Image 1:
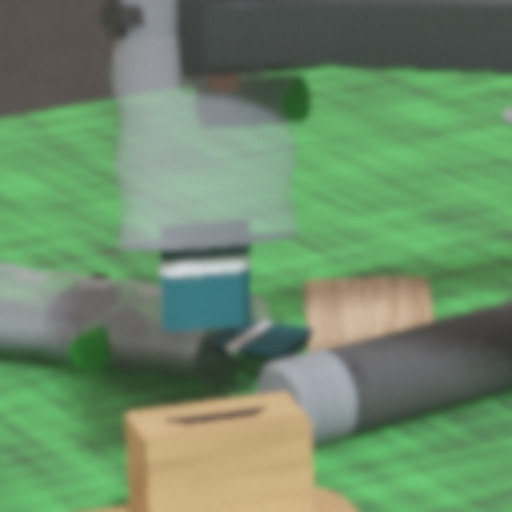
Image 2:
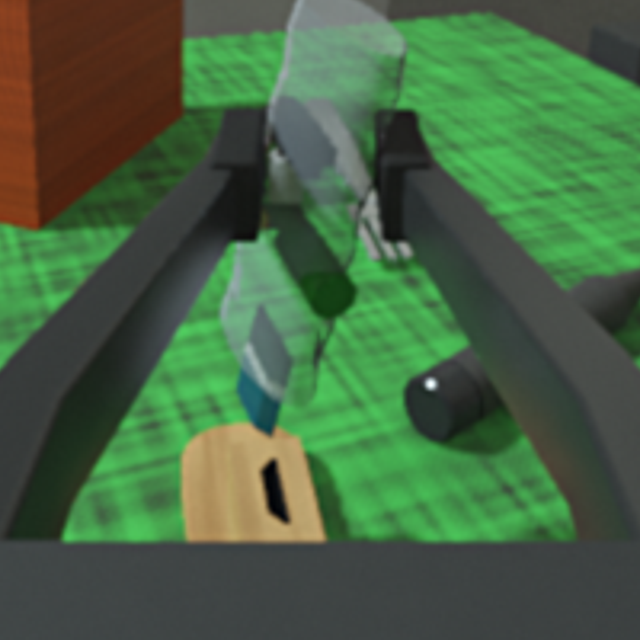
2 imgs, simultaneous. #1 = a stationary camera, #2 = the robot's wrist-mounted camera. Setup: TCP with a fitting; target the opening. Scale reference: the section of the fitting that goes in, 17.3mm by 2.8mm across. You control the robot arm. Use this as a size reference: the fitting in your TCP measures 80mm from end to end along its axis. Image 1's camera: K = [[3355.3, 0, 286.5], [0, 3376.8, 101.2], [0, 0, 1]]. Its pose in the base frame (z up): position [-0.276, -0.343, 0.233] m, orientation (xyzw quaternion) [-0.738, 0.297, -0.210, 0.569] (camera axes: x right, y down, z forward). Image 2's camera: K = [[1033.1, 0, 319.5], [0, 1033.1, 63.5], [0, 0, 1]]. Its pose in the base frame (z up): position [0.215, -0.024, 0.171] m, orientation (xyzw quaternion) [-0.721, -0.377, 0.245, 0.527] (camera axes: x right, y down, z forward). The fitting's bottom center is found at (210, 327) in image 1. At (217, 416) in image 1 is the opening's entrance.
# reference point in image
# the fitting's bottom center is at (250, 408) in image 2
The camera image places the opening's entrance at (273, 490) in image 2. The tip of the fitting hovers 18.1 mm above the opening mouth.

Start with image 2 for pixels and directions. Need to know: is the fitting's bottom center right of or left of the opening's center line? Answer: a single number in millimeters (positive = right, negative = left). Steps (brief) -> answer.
Bottom at (250, 408), opening at (273, 490)
Gap along the axis ≈ 18.1 mm
Pushed straight in, it lands at (248, 485)
Its miss has a component of 25.0 px left
Scale that way ≈ 5.13 px/mm
Offset = 25.0 / 5.13 = 4.9 mm
Answer: -4.9
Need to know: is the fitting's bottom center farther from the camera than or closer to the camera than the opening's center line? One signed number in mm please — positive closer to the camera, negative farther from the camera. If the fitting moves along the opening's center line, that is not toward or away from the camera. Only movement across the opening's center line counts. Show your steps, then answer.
Image 2: bottom at (250, 408), opening at (273, 490)
Image 1: bottom at (210, 327), opening at (217, 416)
Let g be the gap along the axis, d the offset away from image 2's camera, and s the offset to the right in image 2
s ≈ -4.9 mm
In image 2 it looks 14.3 mm out along the axis: 0.75 g + 0.66 d + 0.01 s = 14.3
In image 1 it looks -0.6 mm across the axis (right is positive): -0.99 d - 0.11 s = -0.6
Solving: g = 18.1 mm, d = 1.2 mm
Answer: -1.2
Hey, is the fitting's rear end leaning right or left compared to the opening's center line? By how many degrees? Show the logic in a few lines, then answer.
Bottom at (250, 408)
50 mm back along its center line: (310, 177)
If it were straight, that would be at (257, 168)
The difference has a component of 53.8 px right
At about 5.75 px/mm, that's 53.8 / 5.75 = 9.4 mm
Its rear end leans asin(9.4 / 50) = 11° that way, so its bottom points left
Answer: right, 11°
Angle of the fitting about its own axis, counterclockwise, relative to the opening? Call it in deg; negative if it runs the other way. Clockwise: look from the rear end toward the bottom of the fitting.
12
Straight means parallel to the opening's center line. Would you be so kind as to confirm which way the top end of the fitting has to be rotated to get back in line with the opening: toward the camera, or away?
Away
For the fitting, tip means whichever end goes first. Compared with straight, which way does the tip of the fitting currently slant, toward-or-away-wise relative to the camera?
Away from the camera
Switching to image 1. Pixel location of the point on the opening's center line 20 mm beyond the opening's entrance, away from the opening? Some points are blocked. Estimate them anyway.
(213, 306)
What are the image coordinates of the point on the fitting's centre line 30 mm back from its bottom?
(206, 151)
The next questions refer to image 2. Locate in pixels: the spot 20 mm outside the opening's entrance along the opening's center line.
(276, 404)
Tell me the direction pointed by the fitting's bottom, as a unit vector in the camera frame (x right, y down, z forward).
[-0.23, 0.91, 0.34]
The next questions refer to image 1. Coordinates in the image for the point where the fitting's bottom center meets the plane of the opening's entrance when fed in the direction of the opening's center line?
(214, 427)
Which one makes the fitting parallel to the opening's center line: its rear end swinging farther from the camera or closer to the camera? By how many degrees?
closer, 11°
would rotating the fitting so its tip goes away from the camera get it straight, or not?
yes
